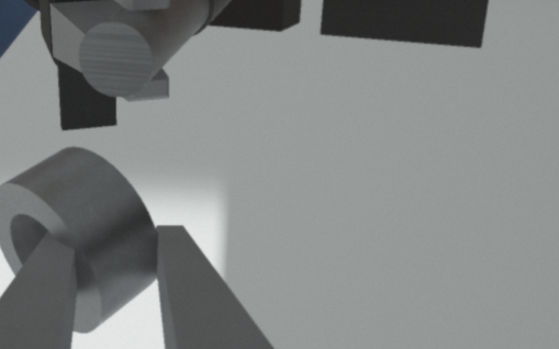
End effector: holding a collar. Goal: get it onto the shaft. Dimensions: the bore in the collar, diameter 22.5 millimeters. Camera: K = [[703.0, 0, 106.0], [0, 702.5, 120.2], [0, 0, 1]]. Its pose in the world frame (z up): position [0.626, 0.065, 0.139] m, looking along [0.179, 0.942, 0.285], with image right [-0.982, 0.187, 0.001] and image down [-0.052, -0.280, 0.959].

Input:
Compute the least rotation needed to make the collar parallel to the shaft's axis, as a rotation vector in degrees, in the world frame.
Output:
[10, -1, -27]
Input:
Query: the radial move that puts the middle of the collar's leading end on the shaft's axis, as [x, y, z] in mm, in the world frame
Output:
[2.2, -2.5, -33.1]
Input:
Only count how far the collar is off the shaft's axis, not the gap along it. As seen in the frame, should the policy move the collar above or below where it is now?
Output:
Above
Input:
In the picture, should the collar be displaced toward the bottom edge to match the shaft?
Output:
No
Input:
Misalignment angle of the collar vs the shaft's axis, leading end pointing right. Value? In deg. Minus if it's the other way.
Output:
27
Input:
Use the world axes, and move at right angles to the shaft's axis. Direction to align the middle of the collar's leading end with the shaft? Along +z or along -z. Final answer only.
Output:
-z
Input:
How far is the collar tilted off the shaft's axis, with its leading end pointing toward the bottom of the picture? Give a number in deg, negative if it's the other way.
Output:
-10
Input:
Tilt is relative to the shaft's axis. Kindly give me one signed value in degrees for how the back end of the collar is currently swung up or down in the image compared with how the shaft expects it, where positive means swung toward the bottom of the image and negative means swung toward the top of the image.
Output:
+10°
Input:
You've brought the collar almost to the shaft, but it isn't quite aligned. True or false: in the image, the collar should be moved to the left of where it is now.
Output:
True
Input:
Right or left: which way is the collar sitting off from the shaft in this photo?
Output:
right
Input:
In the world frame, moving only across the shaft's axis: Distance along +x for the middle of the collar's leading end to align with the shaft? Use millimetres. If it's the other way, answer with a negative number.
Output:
2
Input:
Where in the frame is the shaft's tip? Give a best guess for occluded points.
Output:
(114, 60)
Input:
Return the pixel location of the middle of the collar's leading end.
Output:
(102, 218)
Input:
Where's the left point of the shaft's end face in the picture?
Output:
(78, 56)
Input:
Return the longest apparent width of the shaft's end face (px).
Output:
79 px
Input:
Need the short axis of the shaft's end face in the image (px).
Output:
71 px
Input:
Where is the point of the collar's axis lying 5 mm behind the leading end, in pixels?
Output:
(86, 229)
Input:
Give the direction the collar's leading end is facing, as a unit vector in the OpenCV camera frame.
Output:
[0.72, -0.41, 0.56]
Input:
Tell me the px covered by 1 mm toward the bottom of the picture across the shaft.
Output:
4.1
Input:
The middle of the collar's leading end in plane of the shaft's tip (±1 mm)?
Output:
No
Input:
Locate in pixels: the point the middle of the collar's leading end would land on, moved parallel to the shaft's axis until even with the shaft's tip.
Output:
(124, 188)
